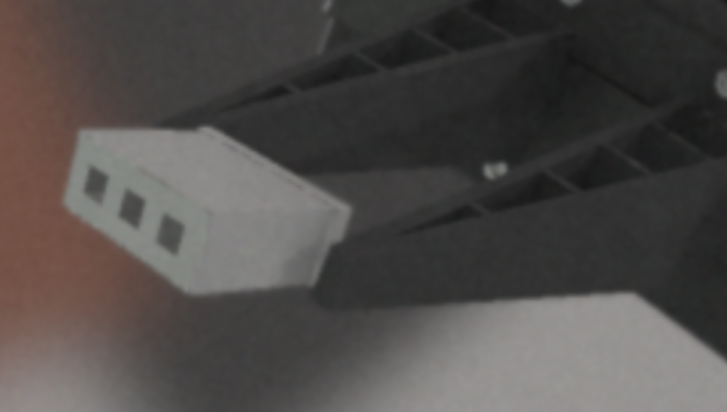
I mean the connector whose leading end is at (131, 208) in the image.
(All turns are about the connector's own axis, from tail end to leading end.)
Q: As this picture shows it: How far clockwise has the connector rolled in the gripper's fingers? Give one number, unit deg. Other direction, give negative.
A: -7

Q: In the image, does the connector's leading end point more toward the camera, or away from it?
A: toward
